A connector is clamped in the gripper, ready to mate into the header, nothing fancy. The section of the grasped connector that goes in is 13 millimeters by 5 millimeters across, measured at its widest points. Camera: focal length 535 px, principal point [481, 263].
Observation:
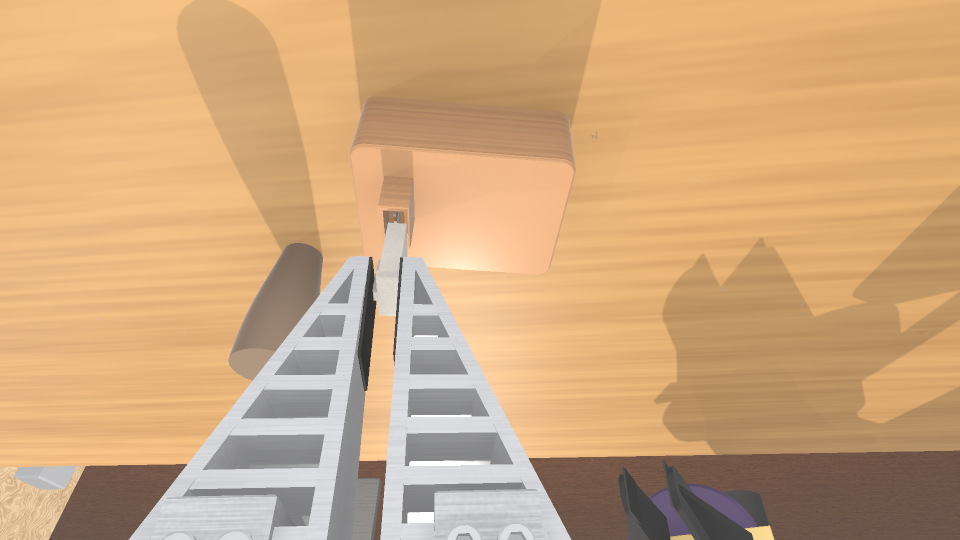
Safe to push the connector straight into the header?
No. Tilt the connector's back end 5° away from the viewer, pivoting on its tip. Move the connector 2 mm to the left and 1 mm toward the viewer. Then slide it straight in.
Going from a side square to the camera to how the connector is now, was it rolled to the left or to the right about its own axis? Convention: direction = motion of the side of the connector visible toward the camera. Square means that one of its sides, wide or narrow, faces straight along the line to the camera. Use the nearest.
left
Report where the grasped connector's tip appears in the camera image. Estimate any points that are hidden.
[398, 240]
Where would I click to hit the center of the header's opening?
[394, 228]
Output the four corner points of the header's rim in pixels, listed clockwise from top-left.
[382, 210], [404, 211], [405, 246], [385, 244]
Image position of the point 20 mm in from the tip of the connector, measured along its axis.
[389, 294]
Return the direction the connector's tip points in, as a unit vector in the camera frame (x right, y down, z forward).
[0.00, -0.70, 0.71]
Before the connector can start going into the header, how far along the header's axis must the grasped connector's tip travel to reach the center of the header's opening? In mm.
3 mm
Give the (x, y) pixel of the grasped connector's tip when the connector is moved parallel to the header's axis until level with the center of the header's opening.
[399, 232]
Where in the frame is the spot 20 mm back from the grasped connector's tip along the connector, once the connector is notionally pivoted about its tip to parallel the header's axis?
[388, 298]
